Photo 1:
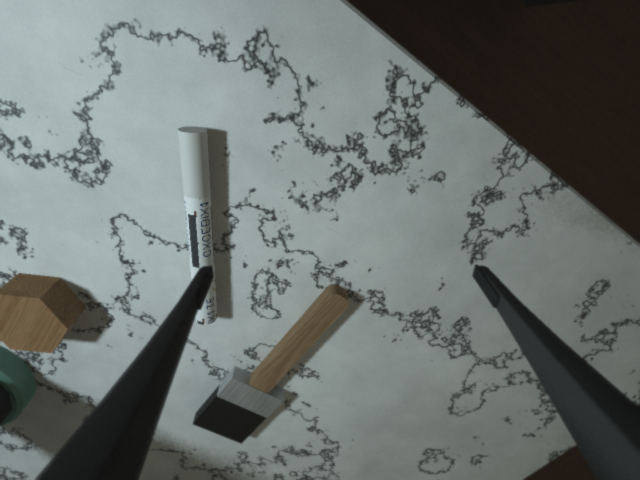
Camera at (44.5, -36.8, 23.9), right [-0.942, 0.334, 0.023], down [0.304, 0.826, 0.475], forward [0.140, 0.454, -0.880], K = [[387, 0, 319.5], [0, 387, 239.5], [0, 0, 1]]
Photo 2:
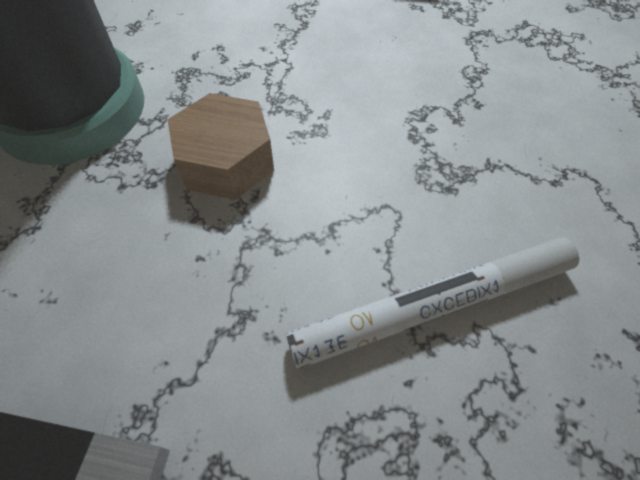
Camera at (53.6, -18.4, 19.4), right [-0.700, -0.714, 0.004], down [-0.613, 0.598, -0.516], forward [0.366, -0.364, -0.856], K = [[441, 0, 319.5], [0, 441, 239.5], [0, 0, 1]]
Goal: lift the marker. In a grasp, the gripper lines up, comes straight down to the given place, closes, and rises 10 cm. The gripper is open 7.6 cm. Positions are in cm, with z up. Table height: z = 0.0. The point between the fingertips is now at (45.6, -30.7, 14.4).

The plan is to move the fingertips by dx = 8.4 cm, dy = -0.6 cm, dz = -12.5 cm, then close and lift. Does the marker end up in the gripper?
No.

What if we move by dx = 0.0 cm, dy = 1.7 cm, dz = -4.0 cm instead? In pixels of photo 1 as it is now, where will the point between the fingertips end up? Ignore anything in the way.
(349, 250)

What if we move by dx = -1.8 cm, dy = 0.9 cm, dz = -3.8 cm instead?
(389, 221)

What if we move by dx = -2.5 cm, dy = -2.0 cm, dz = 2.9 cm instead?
(448, 230)
